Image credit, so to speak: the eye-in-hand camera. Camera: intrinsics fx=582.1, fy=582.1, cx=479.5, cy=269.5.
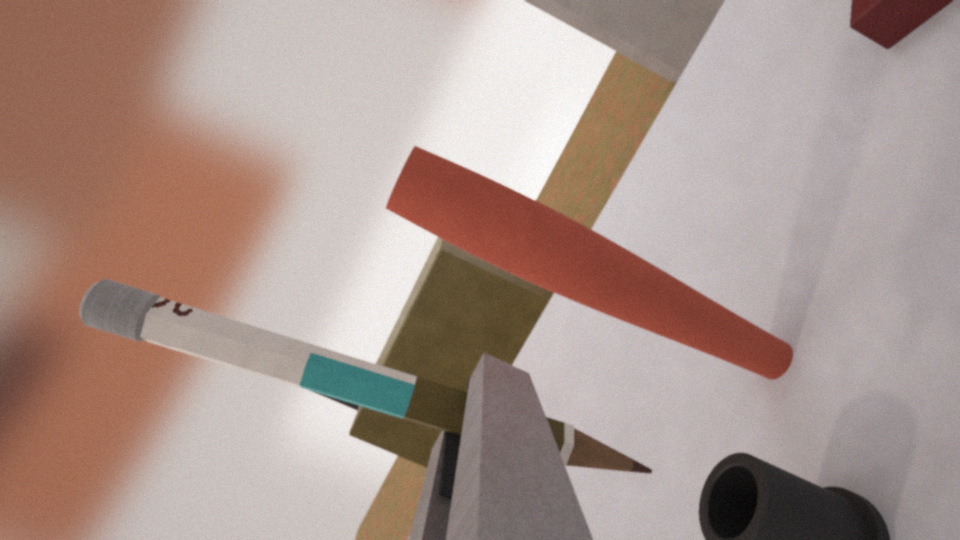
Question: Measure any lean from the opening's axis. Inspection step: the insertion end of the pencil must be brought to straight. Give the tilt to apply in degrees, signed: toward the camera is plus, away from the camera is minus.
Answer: -3°
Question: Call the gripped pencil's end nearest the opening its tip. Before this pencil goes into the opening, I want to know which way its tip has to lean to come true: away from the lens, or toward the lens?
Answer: Away from the lens
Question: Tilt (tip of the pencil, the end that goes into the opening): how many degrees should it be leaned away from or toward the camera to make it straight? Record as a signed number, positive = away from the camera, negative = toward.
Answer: 3°
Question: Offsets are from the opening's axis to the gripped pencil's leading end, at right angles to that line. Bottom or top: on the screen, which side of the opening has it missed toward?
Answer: bottom
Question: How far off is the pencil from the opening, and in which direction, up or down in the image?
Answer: 1.2 mm down
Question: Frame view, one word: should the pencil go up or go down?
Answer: up
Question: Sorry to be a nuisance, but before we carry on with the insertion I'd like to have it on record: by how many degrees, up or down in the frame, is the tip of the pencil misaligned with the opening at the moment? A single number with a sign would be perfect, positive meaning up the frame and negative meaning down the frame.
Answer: +6°
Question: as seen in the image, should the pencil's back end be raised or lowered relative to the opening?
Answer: it should be raised.
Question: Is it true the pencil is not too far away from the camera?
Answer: Yes
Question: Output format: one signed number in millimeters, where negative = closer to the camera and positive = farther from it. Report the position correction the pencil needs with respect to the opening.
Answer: 3.9
